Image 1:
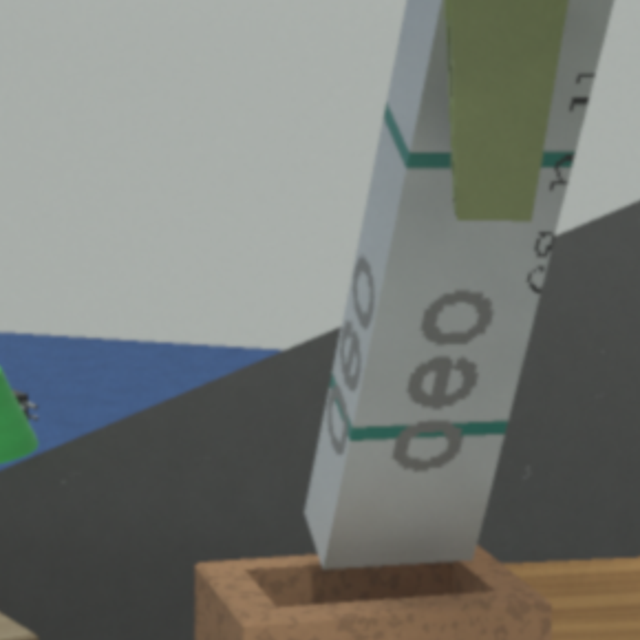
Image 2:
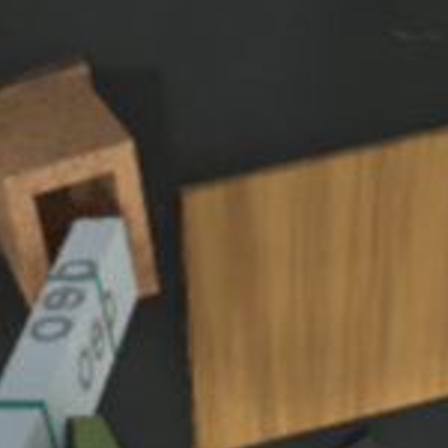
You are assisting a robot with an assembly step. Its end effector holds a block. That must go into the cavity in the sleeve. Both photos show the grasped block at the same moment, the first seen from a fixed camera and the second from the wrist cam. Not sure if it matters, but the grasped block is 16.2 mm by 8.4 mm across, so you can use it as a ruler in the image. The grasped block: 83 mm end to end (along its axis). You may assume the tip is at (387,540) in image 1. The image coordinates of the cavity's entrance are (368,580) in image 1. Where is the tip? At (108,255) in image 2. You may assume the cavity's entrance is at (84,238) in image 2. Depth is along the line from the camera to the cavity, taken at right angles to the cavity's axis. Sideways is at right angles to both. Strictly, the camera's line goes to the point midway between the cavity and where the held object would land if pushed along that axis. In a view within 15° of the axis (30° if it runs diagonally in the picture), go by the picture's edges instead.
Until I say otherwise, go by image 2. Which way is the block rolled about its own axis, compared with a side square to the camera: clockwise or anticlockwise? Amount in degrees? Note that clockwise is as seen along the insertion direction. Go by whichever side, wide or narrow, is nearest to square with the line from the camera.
Anticlockwise, 30°
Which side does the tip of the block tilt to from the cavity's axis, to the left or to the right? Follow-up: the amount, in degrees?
Right, 29°
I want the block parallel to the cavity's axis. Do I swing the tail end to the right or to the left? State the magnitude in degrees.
Right, 29°
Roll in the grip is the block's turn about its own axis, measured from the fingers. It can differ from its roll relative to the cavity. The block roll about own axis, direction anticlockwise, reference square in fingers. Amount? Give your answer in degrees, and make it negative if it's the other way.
15
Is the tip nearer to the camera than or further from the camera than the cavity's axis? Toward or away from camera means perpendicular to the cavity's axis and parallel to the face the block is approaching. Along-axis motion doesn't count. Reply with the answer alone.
Further
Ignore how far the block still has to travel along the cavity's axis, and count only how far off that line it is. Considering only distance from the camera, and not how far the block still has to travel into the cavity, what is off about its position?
It is too far from the camera
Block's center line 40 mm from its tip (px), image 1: (456,234)
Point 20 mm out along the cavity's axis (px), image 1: (368,389)
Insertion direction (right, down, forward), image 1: [0.00, 1.00, 0.08]
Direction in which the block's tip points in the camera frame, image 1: [-0.16, 0.82, 0.54]
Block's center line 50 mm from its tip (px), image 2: (31,438)
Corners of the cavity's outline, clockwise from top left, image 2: (32,195), (113,170), (134,279), (57,303)
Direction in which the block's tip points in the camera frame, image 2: [0.29, -0.65, 0.70]
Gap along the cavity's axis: 3 mm
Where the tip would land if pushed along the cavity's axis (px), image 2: (103,247)
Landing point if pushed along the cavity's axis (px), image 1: (387,571)
